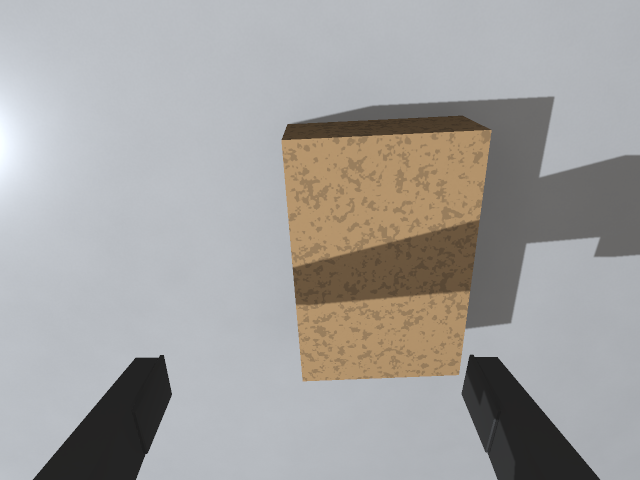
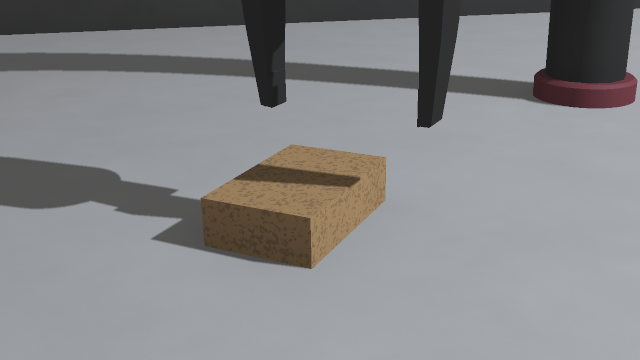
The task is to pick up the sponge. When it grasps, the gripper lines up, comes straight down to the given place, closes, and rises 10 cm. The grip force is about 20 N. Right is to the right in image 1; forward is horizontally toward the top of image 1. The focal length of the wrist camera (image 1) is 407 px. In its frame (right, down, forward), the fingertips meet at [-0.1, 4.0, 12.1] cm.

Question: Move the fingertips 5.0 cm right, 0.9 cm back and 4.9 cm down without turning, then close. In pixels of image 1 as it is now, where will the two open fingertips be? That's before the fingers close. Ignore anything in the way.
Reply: [332, 305] and [543, 304]

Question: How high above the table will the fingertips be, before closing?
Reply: 1.5 cm

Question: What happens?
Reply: A finger hits the sponge on the way in.
